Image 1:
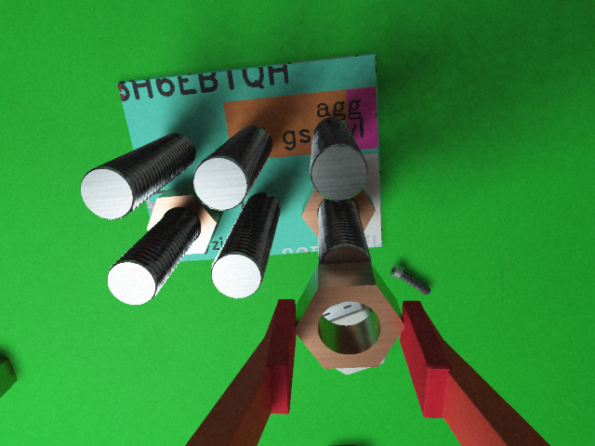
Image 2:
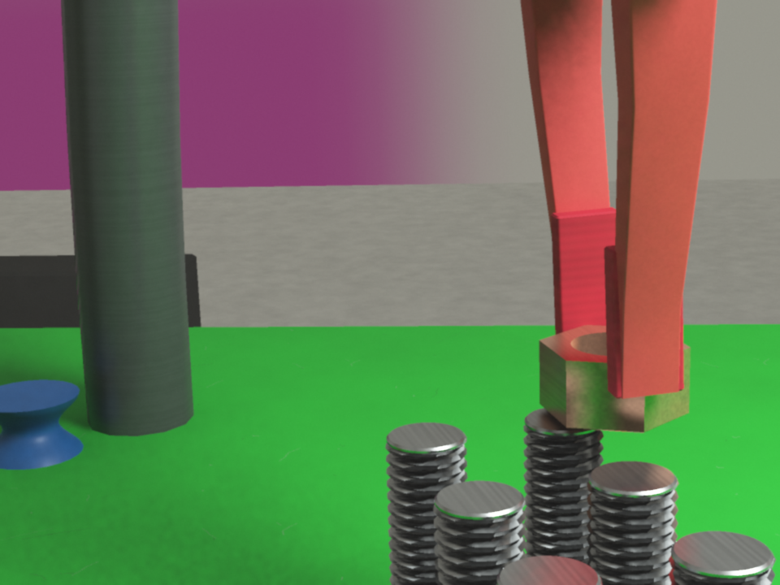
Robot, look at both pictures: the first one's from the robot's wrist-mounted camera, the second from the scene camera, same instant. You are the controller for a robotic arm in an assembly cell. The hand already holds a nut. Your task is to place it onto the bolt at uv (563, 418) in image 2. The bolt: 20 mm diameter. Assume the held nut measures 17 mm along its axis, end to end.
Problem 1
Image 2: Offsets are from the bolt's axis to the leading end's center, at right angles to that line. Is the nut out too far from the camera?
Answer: Yes

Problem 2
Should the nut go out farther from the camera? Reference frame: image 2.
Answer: No

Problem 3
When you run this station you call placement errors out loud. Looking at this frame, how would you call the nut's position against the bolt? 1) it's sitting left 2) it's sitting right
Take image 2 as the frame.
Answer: 2

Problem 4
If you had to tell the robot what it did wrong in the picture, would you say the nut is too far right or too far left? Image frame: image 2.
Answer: I'd say it's too far right.
